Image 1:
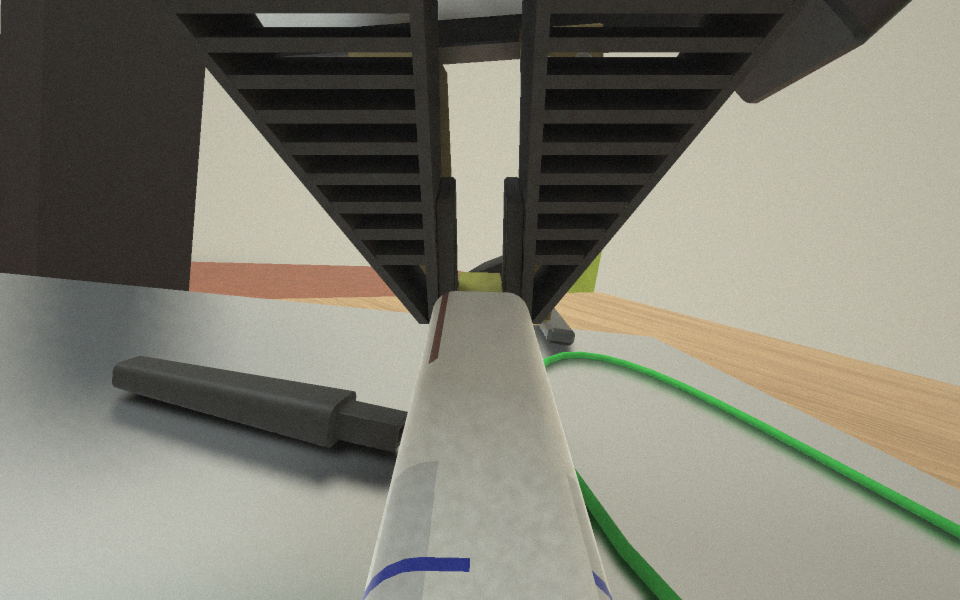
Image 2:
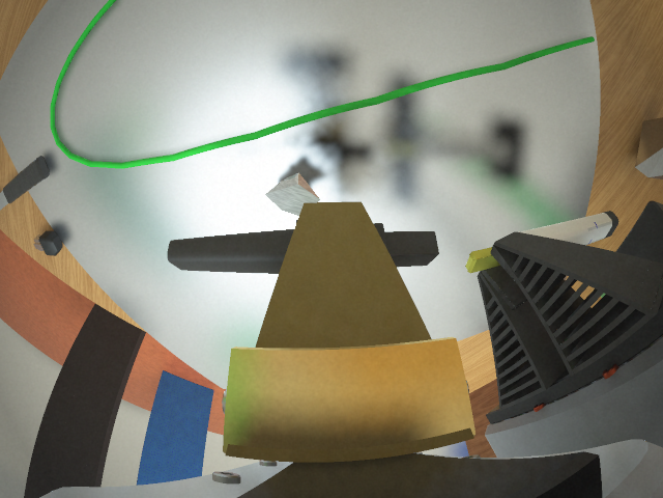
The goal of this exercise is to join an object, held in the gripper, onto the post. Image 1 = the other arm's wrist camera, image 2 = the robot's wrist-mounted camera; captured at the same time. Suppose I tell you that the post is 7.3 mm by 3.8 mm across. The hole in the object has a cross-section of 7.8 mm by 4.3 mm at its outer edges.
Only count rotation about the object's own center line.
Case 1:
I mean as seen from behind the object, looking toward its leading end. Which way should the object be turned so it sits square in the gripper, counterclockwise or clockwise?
Counterclockwise

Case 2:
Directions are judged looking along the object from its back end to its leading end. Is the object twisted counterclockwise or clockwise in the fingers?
Clockwise

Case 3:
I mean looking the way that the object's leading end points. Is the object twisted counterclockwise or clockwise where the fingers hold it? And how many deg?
Clockwise, 18°

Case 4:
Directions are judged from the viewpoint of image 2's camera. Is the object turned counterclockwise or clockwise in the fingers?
Clockwise
